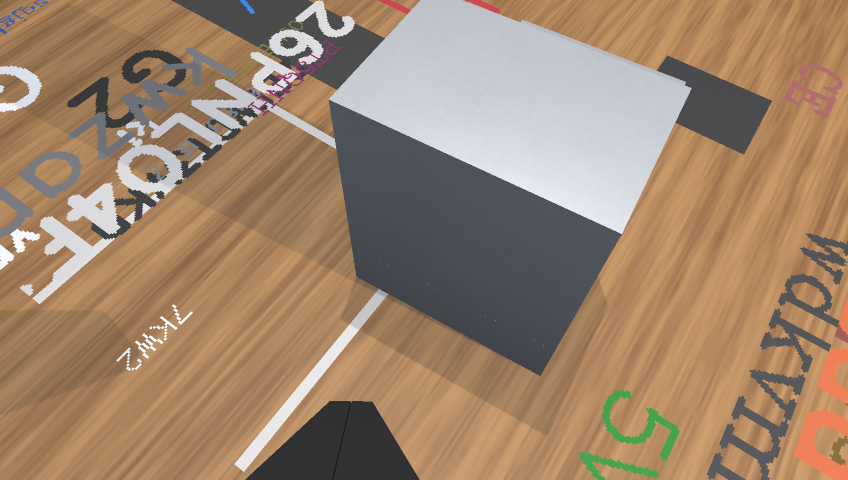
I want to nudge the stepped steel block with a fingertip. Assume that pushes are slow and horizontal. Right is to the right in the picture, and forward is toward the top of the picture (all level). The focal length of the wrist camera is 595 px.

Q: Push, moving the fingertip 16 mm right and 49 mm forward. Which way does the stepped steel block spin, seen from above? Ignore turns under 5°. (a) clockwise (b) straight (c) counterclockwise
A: a

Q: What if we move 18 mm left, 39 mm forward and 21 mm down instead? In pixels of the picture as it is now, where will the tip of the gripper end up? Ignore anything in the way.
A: [295, 280]

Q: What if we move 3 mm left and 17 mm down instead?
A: [345, 445]

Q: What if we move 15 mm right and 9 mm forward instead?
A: [440, 375]

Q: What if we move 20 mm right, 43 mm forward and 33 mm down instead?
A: [450, 286]
